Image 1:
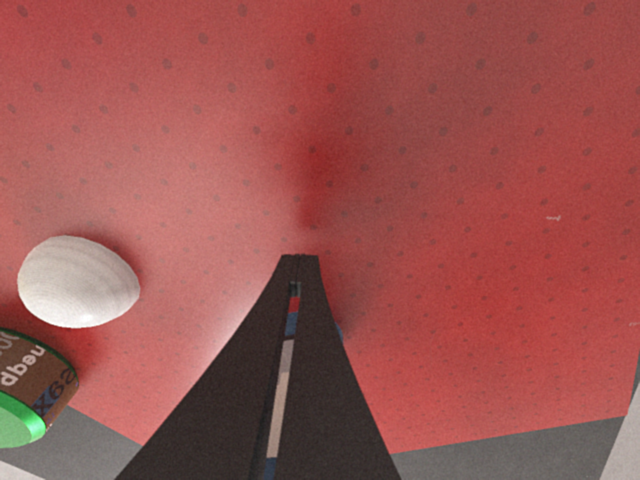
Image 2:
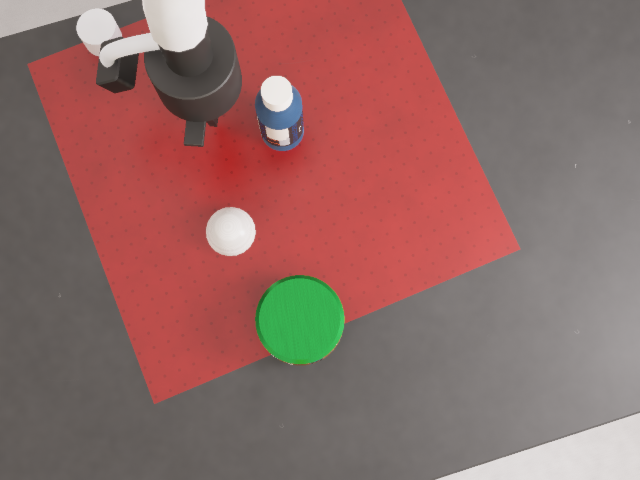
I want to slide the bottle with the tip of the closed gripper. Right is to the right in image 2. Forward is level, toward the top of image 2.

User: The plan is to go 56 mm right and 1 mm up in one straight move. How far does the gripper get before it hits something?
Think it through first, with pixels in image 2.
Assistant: Path of the gripper's tip: (214, 120) to (268, 120)
Height above the table: 15 mm to 17 mm
After 39 mm, a finger hits the bottle at (255, 101).
Answer: About 39 mm
